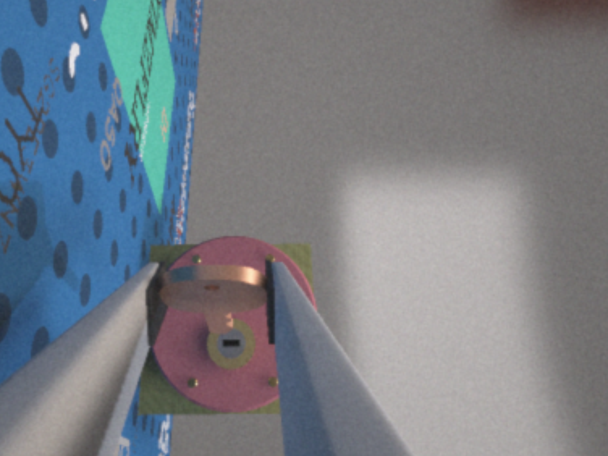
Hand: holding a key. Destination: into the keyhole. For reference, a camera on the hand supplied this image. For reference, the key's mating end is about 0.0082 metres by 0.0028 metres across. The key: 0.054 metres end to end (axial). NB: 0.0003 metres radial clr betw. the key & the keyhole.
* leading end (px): [222, 329]
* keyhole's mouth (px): [231, 343]
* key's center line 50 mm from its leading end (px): [211, 277]
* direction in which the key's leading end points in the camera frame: [0.00, 0.53, 0.85]
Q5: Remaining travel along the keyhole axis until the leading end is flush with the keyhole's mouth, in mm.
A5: Hard to tell when looking along the axis: probably 68 to 94 mm. A side view would help.
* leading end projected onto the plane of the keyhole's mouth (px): [230, 344]
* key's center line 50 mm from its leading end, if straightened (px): [212, 311]
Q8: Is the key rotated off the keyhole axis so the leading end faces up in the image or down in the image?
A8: down
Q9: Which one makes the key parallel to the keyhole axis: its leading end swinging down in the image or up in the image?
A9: up
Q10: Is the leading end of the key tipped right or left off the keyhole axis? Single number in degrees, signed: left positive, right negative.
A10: -1
